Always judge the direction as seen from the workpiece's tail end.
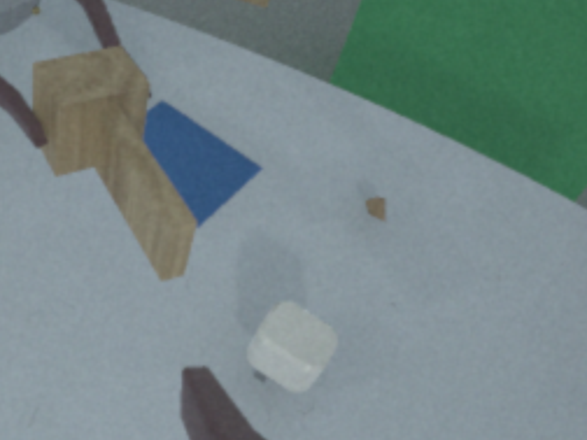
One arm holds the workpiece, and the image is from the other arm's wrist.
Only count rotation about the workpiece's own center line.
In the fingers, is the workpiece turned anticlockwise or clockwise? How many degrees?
anticlockwise, 14°

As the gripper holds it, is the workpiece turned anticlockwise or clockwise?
anticlockwise
